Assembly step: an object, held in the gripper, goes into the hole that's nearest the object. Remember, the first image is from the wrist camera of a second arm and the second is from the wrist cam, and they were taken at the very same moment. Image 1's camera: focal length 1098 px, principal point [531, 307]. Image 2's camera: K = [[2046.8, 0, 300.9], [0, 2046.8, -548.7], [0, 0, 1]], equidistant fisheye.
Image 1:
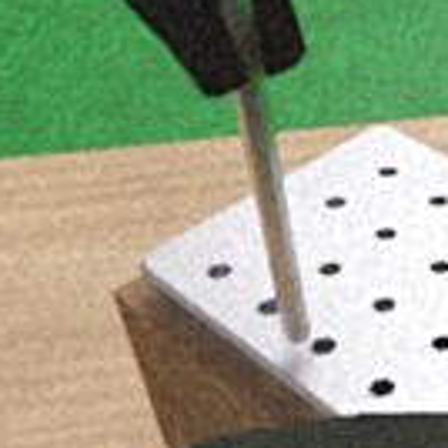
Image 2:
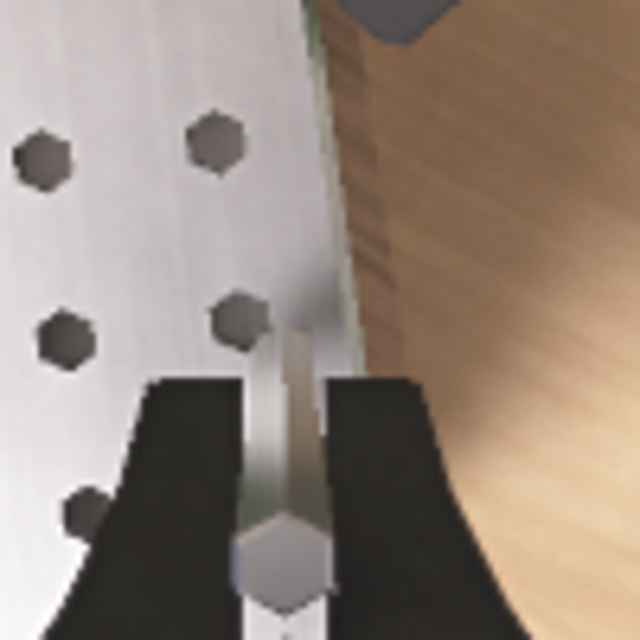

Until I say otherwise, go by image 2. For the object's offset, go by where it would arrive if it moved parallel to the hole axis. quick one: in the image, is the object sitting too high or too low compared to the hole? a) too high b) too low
b
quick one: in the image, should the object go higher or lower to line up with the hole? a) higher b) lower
a
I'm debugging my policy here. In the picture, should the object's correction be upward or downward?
Upward
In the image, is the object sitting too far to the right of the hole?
Yes
